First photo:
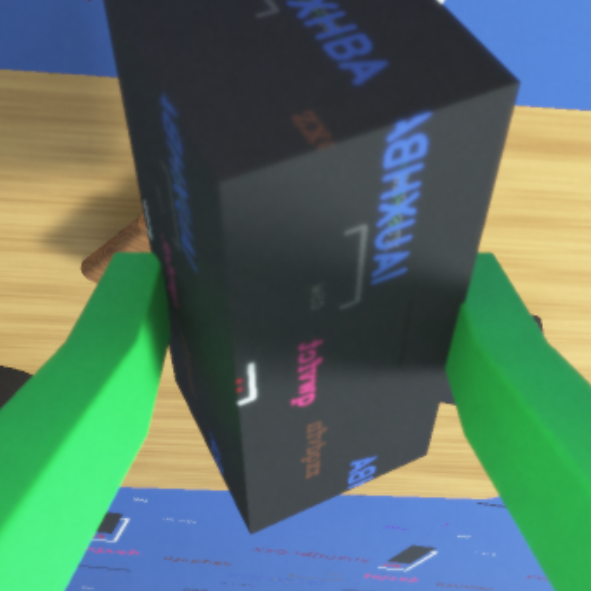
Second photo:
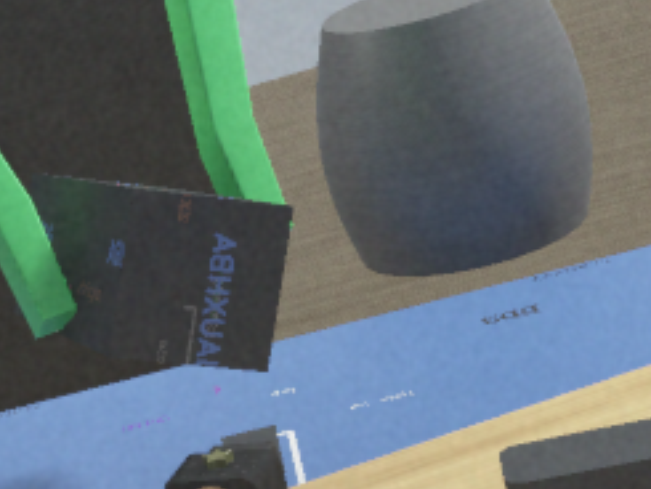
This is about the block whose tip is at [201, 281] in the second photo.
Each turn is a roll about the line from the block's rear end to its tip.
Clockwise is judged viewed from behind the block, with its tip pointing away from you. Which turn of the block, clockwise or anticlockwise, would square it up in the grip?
clockwise
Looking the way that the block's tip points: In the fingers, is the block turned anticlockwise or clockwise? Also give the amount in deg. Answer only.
anticlockwise, 26°
